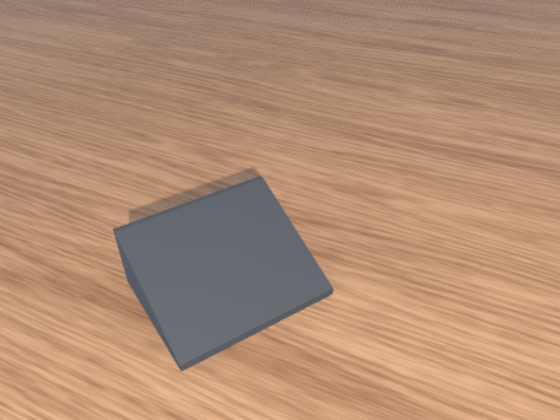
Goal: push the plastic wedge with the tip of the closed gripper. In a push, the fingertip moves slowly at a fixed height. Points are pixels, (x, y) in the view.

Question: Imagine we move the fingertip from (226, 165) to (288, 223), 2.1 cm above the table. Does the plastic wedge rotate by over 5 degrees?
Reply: Yes.
